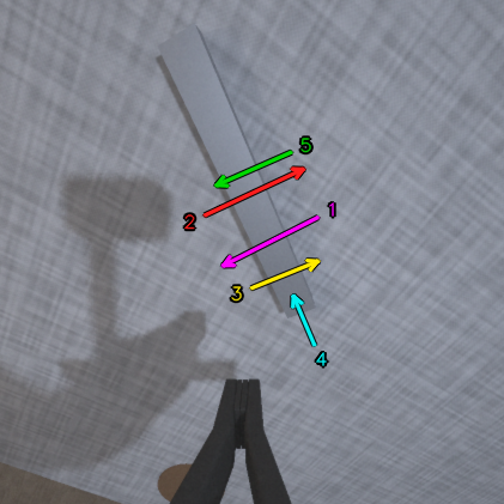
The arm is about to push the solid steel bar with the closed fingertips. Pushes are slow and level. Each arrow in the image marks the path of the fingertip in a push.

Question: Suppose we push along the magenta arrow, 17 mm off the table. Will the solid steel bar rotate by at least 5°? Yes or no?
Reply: Yes

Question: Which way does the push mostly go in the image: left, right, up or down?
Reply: left

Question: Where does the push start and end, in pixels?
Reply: From [317, 217] to [223, 265]
